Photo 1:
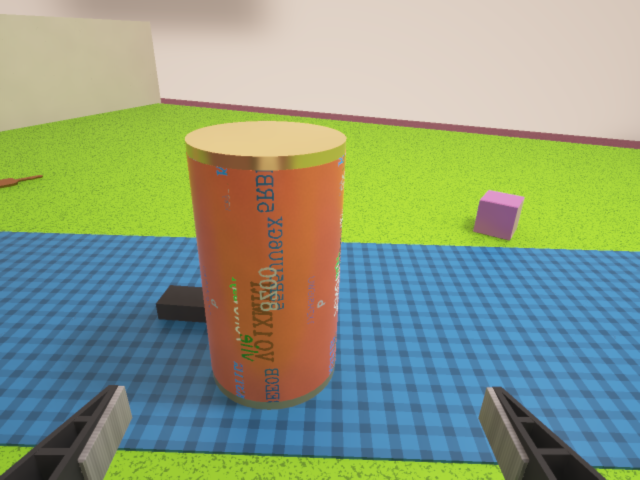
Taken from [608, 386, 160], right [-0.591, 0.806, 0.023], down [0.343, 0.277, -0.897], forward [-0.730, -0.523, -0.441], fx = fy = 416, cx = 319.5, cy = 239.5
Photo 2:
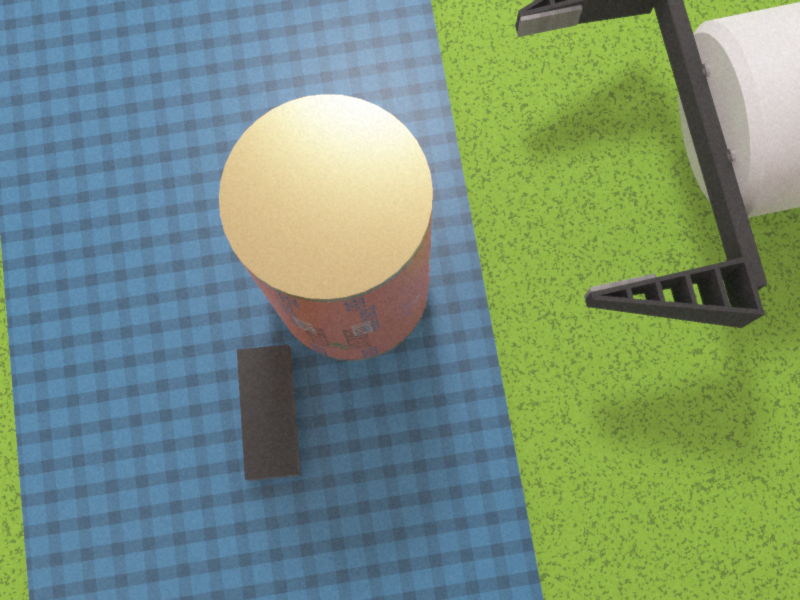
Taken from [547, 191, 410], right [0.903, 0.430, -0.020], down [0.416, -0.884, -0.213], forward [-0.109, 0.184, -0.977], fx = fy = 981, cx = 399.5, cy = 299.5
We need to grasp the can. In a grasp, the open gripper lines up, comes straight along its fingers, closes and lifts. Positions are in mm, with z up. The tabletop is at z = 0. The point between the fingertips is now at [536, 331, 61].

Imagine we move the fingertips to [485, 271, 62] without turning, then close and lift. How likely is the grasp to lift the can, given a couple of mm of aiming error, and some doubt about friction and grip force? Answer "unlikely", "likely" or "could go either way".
likely
